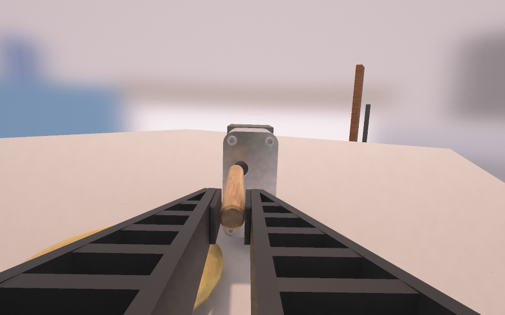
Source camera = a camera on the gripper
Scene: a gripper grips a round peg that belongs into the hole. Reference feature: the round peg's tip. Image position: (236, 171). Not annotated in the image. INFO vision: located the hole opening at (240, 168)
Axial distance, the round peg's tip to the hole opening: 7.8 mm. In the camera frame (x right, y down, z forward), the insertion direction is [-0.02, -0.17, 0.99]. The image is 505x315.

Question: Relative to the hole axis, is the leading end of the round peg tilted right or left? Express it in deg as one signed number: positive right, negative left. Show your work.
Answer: Leading end at (236, 171)
50 mm back along its center line: (233, 200)
If it were straight, that would be at (230, 200)
The difference has a component of 3.3 px right
At about 2.57 px/mm, that's 3.3 / 2.57 = 1.3 mm
Its back end leans asin(1.3 / 50) = 1° that way, so its leading end points left
Answer: -1
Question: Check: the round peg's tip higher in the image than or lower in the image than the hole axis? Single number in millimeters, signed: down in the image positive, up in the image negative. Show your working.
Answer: Leading end at (236, 171), hole at (240, 168)
Gap along the axis ≈ 7.8 mm
Pushed straight in, it lands at (236, 168)
Its miss has a component of 0.1 px up in the image
Scale that way ≈ 1.59 px/mm
Offset = 0.1 / 1.59 = 0.1 mm
Answer: -0.1
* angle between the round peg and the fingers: 1°
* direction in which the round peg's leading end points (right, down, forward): [-0.04, -0.17, 0.98]
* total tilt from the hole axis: 1°
